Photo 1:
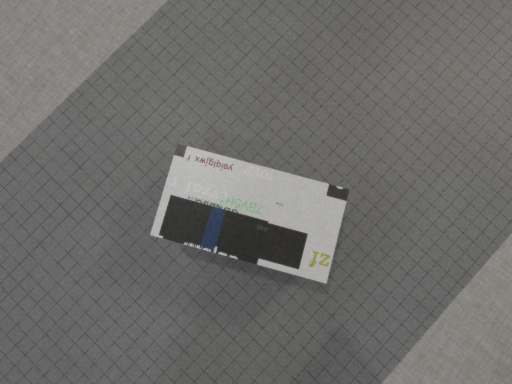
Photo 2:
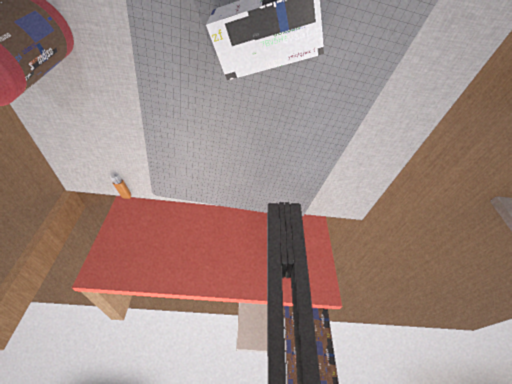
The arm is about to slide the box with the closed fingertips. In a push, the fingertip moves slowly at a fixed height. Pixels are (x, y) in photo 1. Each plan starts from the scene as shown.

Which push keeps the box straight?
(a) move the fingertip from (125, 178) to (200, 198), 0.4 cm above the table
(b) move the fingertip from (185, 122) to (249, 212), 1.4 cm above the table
(a)

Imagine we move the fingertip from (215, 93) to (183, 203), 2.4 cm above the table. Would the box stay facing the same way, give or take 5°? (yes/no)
no

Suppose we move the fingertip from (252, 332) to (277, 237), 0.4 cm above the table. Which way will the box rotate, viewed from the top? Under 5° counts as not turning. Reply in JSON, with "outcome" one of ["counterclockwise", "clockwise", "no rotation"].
{"outcome": "counterclockwise"}

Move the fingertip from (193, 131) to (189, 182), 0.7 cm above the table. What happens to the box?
It slides, and turns counterclockwise by about 20° (seen from above).

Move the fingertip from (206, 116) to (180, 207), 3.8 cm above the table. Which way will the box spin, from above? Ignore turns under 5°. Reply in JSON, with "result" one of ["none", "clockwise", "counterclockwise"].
{"result": "counterclockwise"}

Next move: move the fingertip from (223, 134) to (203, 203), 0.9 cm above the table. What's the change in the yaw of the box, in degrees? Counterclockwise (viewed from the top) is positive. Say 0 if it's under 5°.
32
